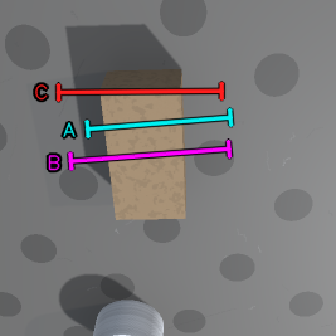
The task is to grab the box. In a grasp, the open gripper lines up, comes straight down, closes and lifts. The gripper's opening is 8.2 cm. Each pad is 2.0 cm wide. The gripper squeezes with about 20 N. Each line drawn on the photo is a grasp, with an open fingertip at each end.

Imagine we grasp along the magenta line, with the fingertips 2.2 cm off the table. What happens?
It's held firmly, and lifts cleanly.
